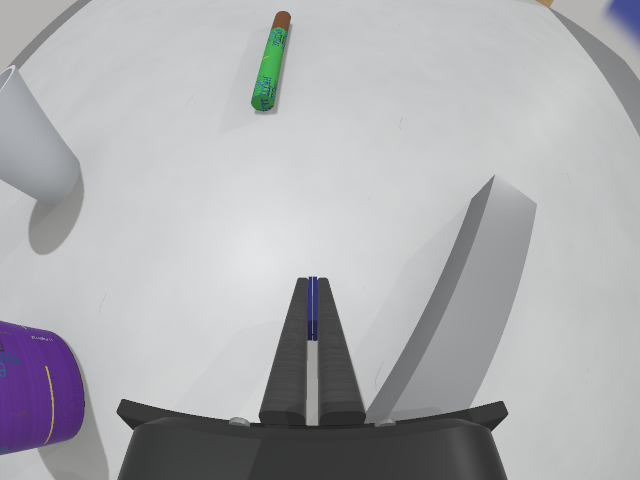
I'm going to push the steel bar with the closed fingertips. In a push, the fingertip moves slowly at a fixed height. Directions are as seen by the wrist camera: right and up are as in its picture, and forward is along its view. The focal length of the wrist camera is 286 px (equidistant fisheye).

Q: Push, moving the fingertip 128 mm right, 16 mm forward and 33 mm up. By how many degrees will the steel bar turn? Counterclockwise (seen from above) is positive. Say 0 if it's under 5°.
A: -23

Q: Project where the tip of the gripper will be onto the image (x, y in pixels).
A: [522, 220]

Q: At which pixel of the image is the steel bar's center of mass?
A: [460, 323]
